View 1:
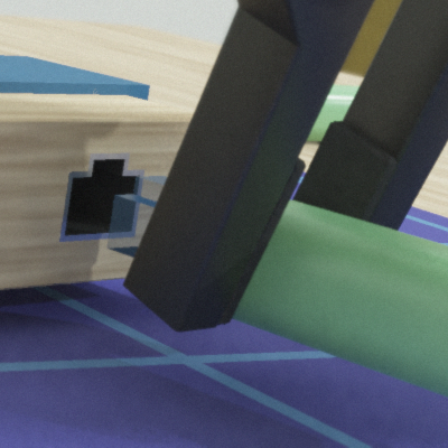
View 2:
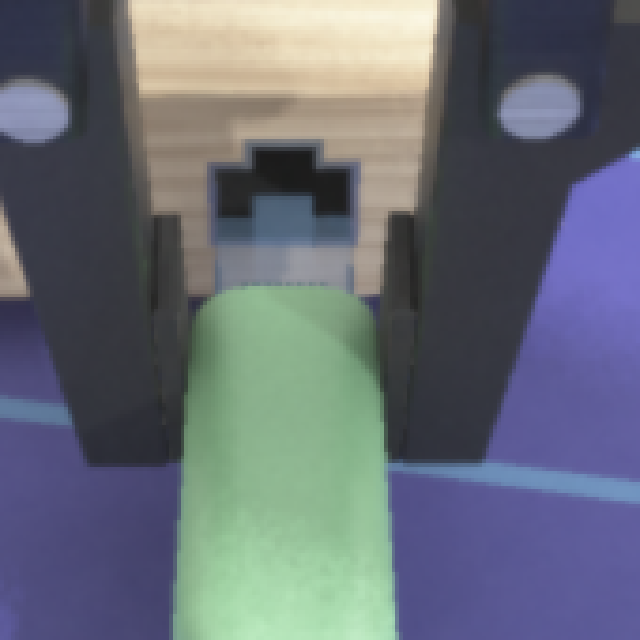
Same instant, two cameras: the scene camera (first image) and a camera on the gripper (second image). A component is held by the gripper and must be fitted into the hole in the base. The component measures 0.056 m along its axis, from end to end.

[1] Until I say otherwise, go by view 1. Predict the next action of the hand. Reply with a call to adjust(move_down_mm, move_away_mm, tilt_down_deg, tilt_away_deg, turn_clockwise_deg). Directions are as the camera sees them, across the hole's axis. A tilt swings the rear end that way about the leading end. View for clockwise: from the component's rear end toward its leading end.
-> adjust(-0.3, -0.1, -1, 0, 0)
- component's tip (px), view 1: [141, 219]
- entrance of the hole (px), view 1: [102, 205]
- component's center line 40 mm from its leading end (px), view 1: [418, 310]
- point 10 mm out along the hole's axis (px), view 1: [162, 223]
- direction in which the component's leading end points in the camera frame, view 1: [-0.67, -0.22, 0.70]
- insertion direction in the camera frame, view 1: [-0.68, -0.21, 0.70]
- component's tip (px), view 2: [284, 248]
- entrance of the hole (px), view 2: [283, 204]
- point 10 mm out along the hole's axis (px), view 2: [284, 267]
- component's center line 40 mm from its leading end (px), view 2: [284, 565]
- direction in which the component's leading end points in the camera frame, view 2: [0.01, -0.75, 0.67]
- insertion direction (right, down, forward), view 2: [0.01, -0.74, 0.67]
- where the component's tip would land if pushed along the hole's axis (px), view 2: [283, 207]
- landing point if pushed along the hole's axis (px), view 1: [102, 207]
